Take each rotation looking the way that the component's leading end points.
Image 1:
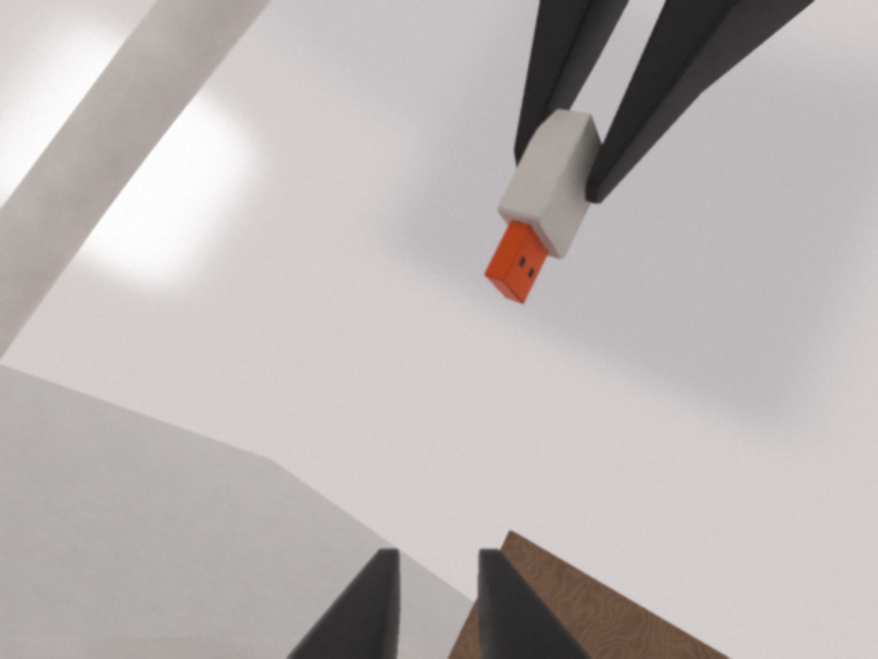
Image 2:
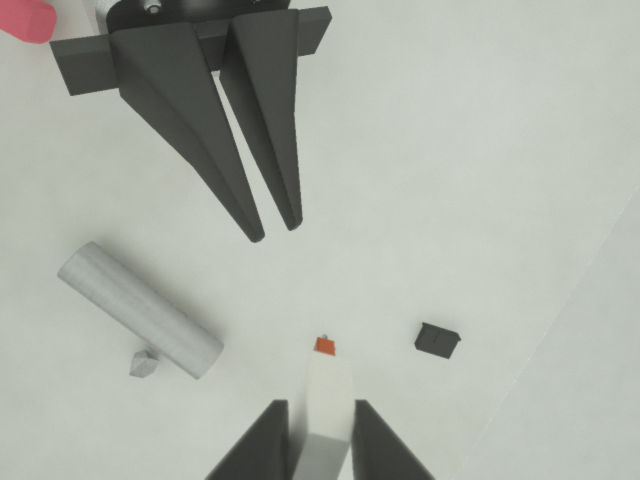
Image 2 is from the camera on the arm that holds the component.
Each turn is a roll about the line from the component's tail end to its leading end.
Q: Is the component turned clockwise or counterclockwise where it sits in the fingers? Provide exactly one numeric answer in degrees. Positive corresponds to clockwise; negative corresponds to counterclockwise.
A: 16.6
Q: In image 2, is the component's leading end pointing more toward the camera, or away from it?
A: Away
